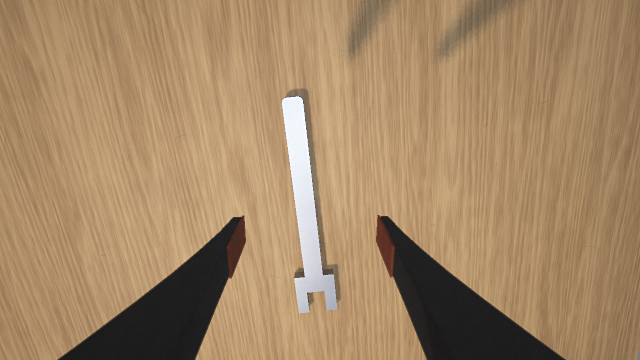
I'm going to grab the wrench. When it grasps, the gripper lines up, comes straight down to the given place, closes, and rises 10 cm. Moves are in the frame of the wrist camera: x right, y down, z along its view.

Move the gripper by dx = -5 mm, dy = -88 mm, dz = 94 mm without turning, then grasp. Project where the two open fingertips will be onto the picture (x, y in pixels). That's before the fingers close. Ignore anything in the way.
[266, 81] and [346, 82]

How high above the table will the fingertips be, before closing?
9 mm

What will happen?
The fingers miss it, and close on air.
